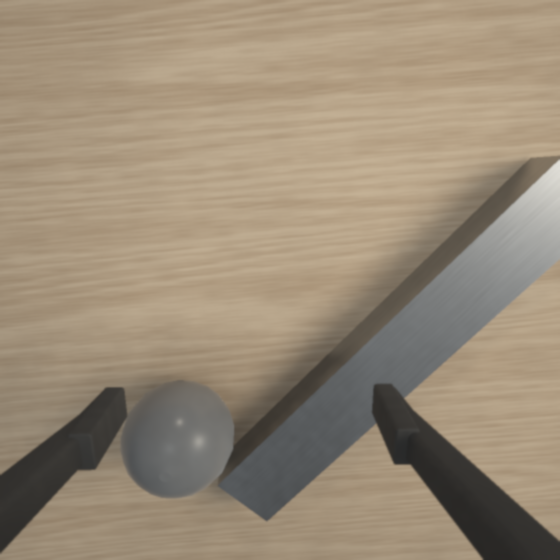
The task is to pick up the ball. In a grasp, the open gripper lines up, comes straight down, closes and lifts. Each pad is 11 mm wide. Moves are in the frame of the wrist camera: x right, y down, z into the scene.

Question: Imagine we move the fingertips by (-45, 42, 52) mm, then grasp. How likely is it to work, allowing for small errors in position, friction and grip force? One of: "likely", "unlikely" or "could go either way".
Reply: could go either way
